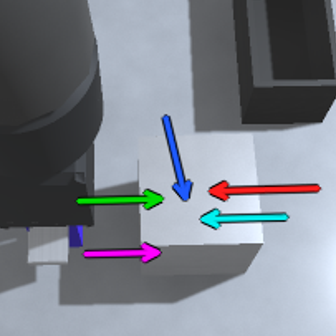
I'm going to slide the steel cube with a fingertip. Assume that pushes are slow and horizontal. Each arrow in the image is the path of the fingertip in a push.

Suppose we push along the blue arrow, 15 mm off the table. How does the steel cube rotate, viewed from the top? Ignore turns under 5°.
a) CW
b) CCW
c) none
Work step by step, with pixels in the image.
The push goes from (165, 118) to (185, 197).
In the image, it goes mostly down.
The center of mass is at (193, 208). Projected to the push's height, it's at (191, 217).
The push's line passes through the center of mass.
Pushing down, through the center of mass, slides it with almost no turn.
Answer: c
